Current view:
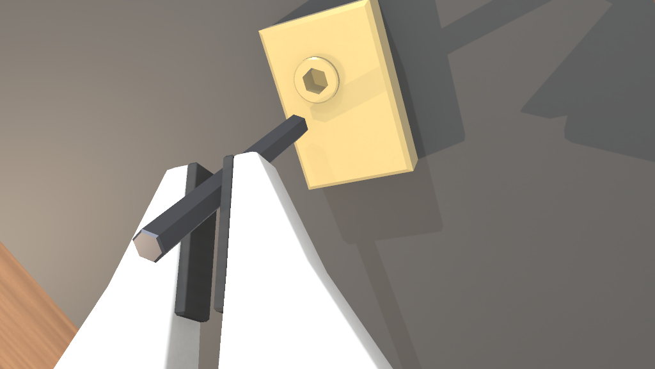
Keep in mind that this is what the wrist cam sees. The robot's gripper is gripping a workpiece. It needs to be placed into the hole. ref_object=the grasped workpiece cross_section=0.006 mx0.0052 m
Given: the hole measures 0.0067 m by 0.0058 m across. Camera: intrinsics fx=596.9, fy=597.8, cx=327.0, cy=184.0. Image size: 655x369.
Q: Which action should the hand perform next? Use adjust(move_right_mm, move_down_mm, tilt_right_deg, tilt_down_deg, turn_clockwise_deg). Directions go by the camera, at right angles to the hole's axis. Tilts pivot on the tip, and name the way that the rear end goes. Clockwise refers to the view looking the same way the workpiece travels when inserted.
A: adjust(4.0, -10.8, 3, -1, 0)

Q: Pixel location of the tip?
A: [297, 125]

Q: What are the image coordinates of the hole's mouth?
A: [315, 81]

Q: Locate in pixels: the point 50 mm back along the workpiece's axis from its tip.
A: [192, 210]

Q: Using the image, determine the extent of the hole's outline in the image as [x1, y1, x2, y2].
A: [302, 68, 327, 93]

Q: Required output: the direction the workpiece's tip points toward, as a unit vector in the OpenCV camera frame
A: [0.32, -0.38, 0.87]

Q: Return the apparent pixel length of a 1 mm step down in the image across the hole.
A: 4.1

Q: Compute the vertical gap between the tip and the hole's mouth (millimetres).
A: 2.3 mm

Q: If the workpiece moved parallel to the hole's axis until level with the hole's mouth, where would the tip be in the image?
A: [300, 122]

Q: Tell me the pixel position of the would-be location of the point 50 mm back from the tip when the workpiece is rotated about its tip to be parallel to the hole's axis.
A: [206, 208]

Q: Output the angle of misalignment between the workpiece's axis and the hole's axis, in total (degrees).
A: 3°
